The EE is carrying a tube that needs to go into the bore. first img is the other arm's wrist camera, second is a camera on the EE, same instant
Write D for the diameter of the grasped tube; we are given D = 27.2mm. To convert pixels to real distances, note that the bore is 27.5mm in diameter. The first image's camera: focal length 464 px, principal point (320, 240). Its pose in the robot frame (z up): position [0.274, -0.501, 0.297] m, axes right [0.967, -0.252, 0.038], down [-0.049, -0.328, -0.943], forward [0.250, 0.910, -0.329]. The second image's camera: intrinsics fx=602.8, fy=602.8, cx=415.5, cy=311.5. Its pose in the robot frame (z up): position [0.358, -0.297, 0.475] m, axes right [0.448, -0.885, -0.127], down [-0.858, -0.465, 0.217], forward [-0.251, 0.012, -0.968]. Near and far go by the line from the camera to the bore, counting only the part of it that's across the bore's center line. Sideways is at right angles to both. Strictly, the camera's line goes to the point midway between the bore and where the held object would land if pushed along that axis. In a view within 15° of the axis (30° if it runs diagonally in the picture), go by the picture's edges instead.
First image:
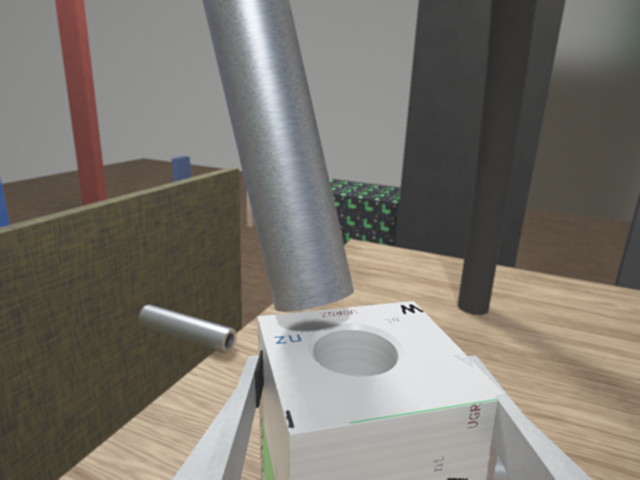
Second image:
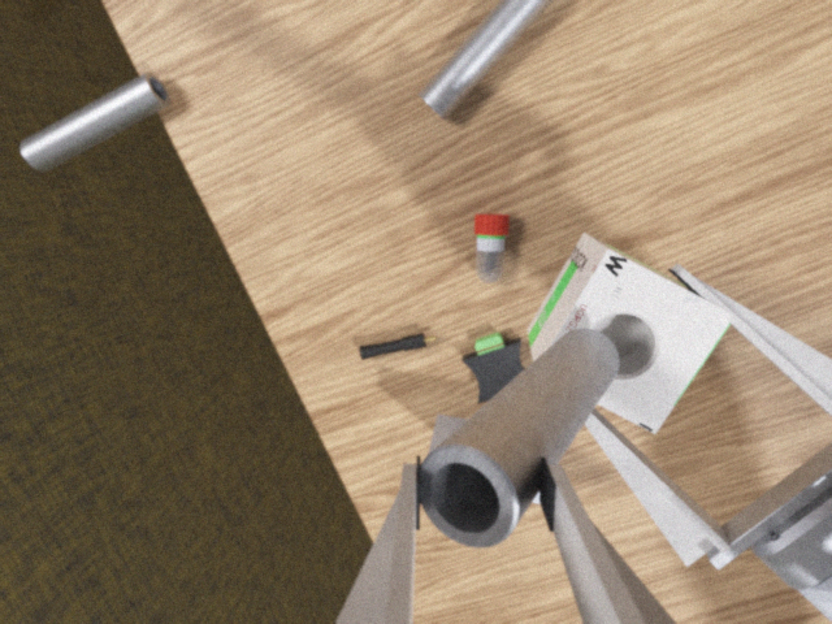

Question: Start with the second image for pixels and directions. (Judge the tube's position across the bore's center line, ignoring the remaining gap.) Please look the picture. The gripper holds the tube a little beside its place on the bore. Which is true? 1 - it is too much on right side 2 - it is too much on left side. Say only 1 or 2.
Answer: 2

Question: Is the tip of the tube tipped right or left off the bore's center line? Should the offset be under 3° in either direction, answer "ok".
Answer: Right

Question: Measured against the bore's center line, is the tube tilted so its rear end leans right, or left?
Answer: Left
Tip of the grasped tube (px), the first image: (314, 299)
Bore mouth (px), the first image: (355, 347)
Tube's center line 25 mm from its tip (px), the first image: (297, 226)
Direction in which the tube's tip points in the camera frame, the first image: [0.22, 0.97, 0.06]
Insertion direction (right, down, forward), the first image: [-0.03, 0.94, 0.33]
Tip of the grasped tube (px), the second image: (585, 359)
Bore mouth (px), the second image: (622, 345)
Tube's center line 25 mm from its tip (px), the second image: (569, 377)
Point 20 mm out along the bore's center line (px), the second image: (632, 359)
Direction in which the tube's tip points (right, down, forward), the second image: [0.48, -0.21, 0.85]
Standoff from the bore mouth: 11.5 mm
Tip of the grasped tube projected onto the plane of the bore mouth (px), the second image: (581, 351)
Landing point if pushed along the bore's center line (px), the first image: (313, 329)

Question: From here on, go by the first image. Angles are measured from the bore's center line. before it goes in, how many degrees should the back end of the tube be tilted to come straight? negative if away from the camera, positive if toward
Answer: +15°

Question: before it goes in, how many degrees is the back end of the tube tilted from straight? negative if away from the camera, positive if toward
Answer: -15°

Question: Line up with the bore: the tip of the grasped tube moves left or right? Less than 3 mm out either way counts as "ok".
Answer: Right
